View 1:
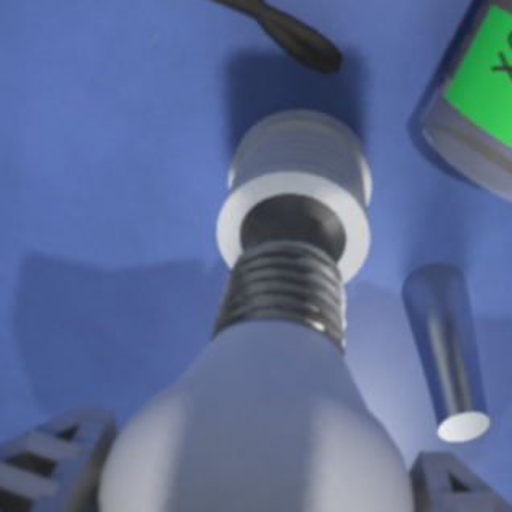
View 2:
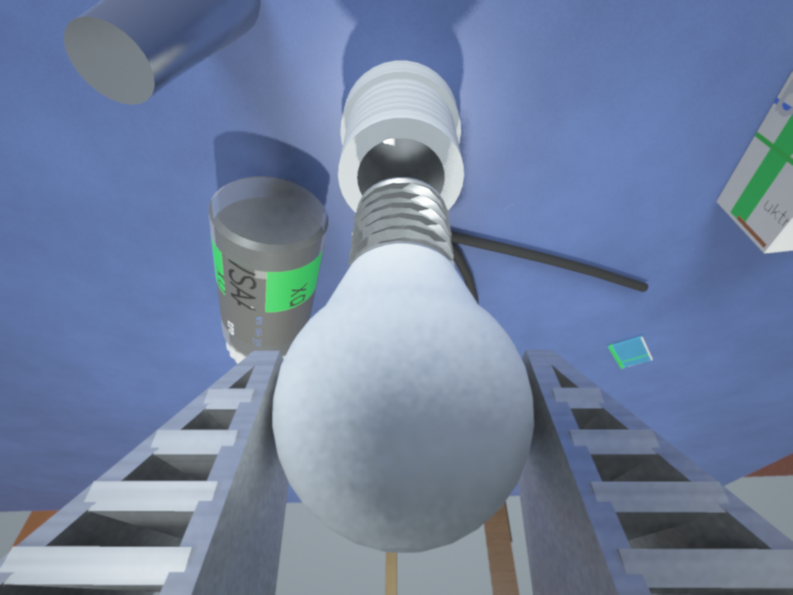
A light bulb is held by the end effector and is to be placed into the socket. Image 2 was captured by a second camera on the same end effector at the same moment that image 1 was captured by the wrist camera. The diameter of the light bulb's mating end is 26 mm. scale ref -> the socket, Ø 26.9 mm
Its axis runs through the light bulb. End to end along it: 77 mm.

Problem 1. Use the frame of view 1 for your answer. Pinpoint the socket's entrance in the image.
(292, 240)
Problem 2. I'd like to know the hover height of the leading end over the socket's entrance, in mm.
17 mm
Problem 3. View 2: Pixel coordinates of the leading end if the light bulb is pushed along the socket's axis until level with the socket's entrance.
(401, 181)
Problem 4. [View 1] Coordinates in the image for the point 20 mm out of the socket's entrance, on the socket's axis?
(285, 291)
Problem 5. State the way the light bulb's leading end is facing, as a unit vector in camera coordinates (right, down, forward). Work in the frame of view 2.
[0.00, -0.77, 0.64]
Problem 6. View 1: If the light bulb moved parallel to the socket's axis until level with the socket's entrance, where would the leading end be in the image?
(292, 239)
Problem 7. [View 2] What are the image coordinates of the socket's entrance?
(400, 180)
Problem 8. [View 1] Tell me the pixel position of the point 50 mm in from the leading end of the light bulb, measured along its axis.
(259, 483)
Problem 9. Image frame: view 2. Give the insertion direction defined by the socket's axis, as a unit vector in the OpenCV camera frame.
[0.00, -0.77, 0.64]
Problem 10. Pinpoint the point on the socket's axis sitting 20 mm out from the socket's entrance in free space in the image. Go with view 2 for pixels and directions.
(401, 222)
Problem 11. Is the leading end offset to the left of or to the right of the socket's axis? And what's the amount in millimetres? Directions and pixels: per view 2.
0 mm
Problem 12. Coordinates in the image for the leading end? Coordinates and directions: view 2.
(401, 216)
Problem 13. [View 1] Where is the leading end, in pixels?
(286, 283)
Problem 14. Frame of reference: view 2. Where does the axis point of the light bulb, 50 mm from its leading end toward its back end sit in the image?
(402, 380)
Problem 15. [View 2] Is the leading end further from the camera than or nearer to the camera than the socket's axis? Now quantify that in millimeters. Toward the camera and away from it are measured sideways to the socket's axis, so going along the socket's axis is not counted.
0 mm
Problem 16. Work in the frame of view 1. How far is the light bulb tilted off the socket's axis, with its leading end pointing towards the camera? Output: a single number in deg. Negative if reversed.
0
